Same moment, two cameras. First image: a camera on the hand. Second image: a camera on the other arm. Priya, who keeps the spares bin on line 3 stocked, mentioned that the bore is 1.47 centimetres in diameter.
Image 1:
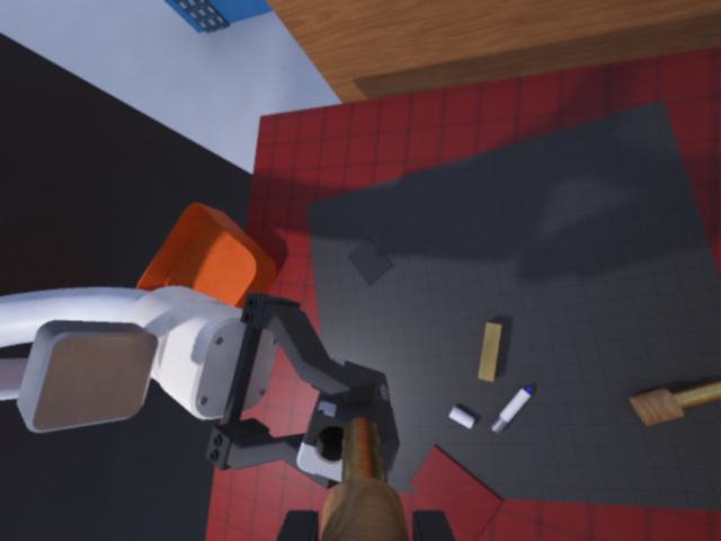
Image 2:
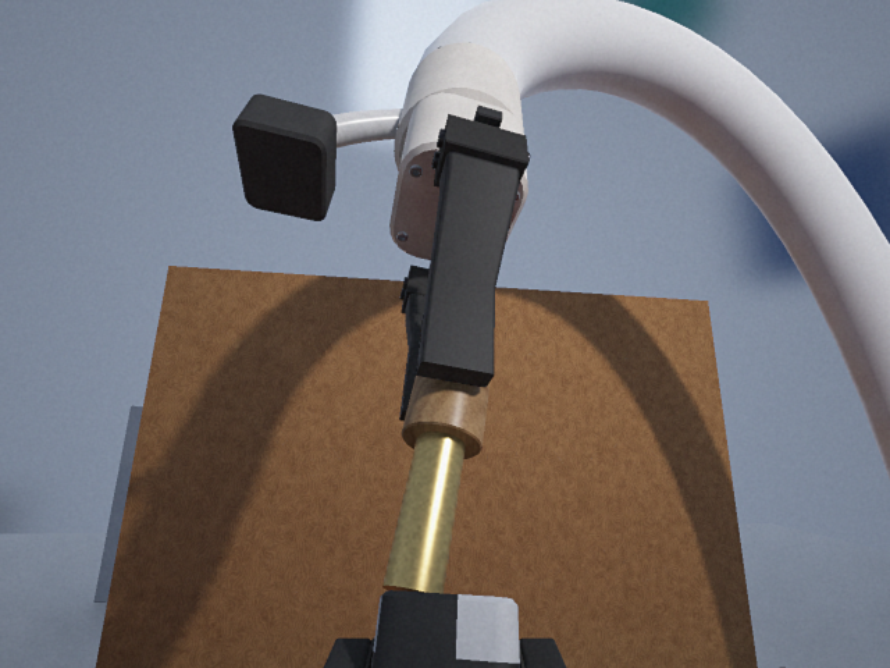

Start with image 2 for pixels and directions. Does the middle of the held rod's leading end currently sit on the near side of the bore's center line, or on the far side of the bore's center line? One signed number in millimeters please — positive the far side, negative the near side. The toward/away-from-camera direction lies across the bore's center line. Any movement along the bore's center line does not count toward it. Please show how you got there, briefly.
Image 2: tip at (412, 593), bore at (444, 597)
Image 1: tip at (361, 433), bore at (333, 444)
Let g be the gap along the axis, d the offset away from image 2's camera, and s the offset to the right in image 2
s ≈ -7.0 mm
In image 2 it looks 0.4 mm out along the axis: 1.0 g - 0.06 d = 0.4
In image 1 it looks 10.2 mm across the axis (right is positive): 1.0 d - 0.03 s = 10.2
Solving: g = 1.0 mm, d = 10.0 mm
Final answer: 10.0
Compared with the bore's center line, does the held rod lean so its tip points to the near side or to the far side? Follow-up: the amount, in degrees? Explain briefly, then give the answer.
Tip at (412, 593)
50 mm back along its center line: (448, 403)
If it were straight, that would be at (430, 397)
The difference has a component of 3.8 px to the far side
At about 1.51 px/mm, that's 3.8 / 1.51 = 2.5 mm
Its rear end leans asin(2.5 / 50) = 3° that way, so its tip points to the near side
Final answer: Near side, 3°
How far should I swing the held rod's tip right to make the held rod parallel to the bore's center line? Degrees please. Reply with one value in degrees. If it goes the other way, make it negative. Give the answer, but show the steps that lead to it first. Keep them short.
Tip at (412, 593)
50 mm back along its center line: (448, 403)
If it were straight, that would be at (430, 397)
The difference has a component of 18.9 px right
At about 3.31 px/mm, that's 18.9 / 3.31 = 5.7 mm
Its rear end leans asin(5.7 / 50) = 7° that way, so its tip points left
Final answer: 7
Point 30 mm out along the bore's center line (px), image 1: (325, 495)
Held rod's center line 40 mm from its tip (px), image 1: (363, 521)
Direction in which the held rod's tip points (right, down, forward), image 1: [-0.02, -0.13, 0.99]
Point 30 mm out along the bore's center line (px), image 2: (451, 456)
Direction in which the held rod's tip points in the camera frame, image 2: [-0.17, 0.76, -0.62]
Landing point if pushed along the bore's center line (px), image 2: (411, 598)
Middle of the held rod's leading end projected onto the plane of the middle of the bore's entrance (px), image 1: (361, 432)
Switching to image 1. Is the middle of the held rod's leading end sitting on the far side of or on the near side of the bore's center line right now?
Near side
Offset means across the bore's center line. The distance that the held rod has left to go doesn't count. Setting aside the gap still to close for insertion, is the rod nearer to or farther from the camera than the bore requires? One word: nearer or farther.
nearer
